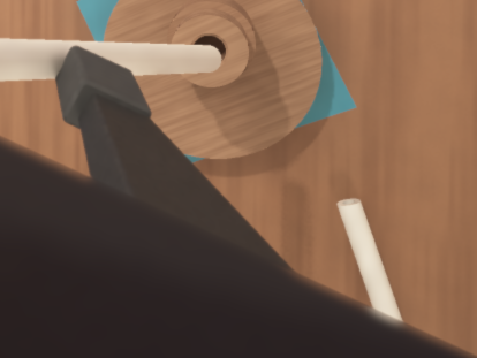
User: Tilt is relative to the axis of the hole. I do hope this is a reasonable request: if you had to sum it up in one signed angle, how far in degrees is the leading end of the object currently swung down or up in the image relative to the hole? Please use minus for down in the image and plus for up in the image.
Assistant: -9°
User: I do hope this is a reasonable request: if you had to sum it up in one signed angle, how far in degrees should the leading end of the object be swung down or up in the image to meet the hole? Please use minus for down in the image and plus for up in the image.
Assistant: +9°
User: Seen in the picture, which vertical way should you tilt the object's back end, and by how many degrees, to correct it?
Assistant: Down, 9°
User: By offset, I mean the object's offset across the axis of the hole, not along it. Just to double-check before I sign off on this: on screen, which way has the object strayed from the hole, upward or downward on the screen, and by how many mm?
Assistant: Upward, 2 mm
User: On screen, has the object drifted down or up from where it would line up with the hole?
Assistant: Up
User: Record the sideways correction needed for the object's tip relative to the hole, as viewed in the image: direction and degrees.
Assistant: Left, 19°
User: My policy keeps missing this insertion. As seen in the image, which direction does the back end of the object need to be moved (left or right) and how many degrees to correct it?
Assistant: Right, 19 degrees
